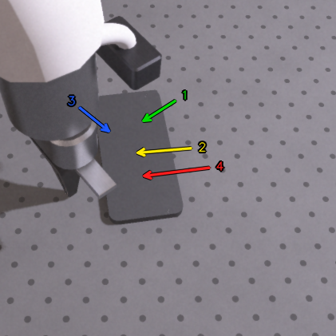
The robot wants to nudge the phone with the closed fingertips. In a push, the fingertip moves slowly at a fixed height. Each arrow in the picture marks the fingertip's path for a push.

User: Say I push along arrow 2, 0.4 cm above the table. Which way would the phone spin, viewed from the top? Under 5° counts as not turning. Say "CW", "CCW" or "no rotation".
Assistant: no rotation
